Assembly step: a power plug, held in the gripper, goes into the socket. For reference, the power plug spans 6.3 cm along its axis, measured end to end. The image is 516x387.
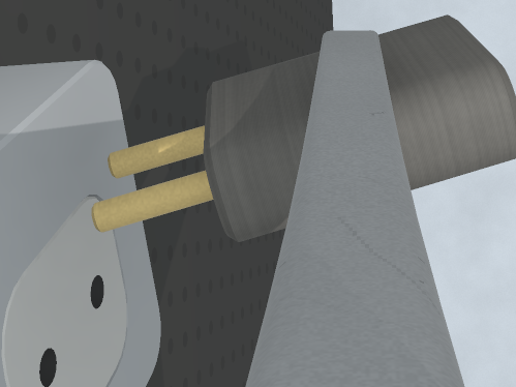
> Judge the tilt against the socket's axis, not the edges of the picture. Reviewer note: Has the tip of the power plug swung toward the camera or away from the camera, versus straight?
The tip has swung 9° toward the camera.

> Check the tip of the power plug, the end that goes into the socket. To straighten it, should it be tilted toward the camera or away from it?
Away from it

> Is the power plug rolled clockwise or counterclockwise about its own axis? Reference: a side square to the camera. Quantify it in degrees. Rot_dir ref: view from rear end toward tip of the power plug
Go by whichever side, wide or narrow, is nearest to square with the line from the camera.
counterclockwise, 21°

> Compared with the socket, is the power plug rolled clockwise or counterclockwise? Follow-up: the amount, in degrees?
clockwise, 1°

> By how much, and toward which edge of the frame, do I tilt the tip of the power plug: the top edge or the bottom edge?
14° toward the top edge

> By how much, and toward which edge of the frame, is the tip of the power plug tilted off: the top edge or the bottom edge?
14° toward the bottom edge
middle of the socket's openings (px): [74, 327]
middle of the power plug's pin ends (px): [103, 190]
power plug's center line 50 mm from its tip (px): [412, 100]
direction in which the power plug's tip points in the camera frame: [-0.96, 0.27, -0.08]
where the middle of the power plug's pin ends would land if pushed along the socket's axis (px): [65, 192]
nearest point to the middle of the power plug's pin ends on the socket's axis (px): [112, 325]
